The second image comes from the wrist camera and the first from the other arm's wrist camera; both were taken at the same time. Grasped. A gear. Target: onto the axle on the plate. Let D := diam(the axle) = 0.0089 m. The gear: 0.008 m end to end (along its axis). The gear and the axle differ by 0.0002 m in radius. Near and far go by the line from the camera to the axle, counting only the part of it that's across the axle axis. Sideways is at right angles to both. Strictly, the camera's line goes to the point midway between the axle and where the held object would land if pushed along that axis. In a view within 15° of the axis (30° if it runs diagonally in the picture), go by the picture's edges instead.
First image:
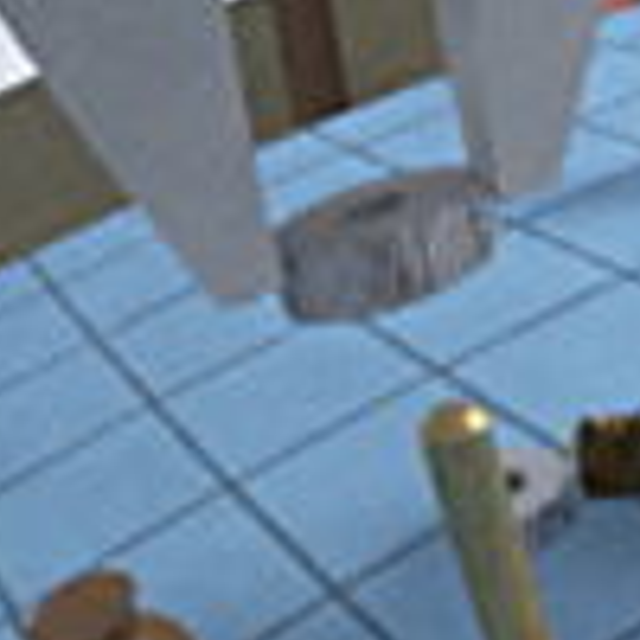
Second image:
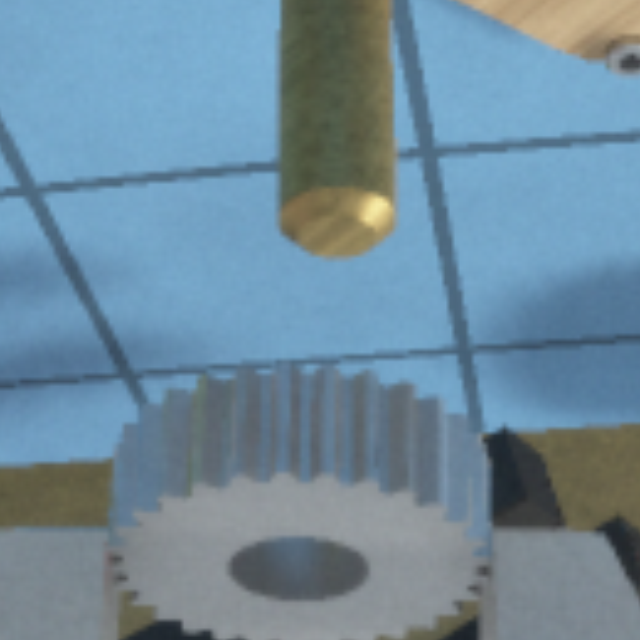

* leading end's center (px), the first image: (390, 275)
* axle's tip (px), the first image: (448, 412)
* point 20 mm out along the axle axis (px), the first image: (409, 257)
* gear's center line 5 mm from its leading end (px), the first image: (378, 233)
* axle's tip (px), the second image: (337, 237)
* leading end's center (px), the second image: (301, 466)
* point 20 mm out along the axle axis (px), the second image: (338, 484)
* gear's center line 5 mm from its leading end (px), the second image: (299, 530)
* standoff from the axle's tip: 18.7 mm
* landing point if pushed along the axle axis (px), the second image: (302, 236)
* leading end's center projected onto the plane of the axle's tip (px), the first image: (429, 420)
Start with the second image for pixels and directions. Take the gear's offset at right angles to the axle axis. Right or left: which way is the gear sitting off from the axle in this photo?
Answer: left
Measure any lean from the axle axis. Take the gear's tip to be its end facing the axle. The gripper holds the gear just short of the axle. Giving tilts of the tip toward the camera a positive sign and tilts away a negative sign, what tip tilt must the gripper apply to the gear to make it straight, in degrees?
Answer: +5°
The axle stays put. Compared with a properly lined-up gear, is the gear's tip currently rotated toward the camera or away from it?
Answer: The tip is rotated 5° away from the camera.
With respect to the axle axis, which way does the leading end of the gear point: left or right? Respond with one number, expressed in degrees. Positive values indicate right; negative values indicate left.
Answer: 1
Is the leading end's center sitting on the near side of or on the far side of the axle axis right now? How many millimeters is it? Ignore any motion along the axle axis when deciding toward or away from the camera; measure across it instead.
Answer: 0.2 mm to the near side
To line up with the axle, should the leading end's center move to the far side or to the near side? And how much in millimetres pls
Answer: 0.2 mm to the far side
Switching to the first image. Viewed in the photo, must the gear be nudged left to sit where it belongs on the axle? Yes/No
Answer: No
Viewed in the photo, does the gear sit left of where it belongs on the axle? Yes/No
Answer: Yes
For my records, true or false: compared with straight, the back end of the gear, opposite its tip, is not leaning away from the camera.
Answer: False
